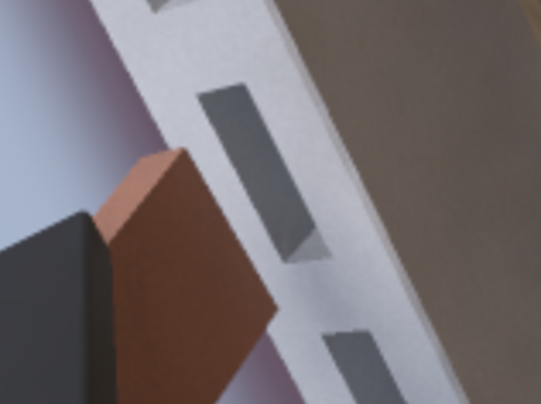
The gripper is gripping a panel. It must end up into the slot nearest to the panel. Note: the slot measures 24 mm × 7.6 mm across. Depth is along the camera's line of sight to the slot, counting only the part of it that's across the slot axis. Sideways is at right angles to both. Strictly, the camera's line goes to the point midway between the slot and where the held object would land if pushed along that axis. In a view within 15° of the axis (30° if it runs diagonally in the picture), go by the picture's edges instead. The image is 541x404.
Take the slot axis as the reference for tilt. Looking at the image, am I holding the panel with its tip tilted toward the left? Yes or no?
Yes
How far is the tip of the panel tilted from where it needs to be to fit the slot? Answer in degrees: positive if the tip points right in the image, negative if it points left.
-5°
